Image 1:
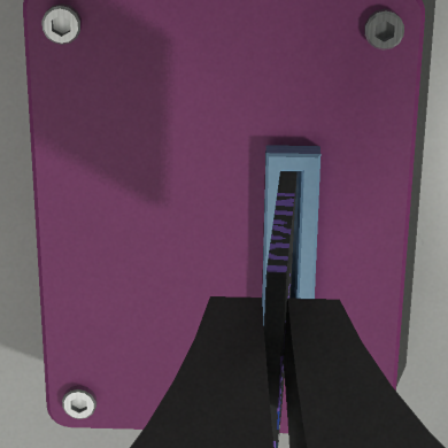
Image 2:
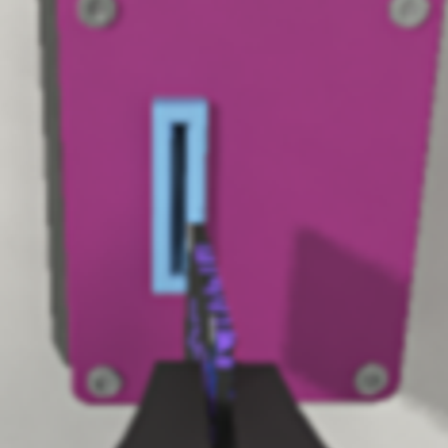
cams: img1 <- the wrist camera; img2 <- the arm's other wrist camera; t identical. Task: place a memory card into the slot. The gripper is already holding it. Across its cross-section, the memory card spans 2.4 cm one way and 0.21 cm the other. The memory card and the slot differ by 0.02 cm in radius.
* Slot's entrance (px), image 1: (290, 251)
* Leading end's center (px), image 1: (284, 259)
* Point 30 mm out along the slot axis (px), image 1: (292, 349)
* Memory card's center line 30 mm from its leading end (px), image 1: (272, 365)
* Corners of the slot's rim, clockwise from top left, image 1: (283, 171), (301, 172), (295, 327), (279, 326)
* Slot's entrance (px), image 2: (179, 203)
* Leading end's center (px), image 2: (192, 301)
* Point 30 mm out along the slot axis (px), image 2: (189, 288)
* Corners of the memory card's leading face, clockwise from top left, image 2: (188, 221), (204, 221), (196, 376), (182, 376)
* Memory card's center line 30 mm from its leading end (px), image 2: (218, 418)
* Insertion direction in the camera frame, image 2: [-0.03, -0.49, 0.87]
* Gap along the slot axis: 18.9 mm
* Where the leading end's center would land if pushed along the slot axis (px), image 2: (186, 248)
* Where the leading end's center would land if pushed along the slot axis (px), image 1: (283, 204)
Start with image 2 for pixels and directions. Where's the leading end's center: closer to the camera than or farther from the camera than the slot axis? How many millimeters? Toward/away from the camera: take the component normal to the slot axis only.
Farther, 7.3 mm
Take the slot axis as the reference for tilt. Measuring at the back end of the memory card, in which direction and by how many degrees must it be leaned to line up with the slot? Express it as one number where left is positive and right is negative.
+3°
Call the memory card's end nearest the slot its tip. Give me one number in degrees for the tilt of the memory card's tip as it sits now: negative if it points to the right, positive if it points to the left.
+3°
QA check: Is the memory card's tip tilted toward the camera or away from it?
The tip is tilted 2° toward the camera.
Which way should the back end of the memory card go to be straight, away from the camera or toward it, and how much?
Toward the camera, 2 degrees.
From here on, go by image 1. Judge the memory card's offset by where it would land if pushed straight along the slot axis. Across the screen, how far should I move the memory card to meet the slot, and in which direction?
0.8 mm to the right
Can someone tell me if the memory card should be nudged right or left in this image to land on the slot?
It should be nudged right.
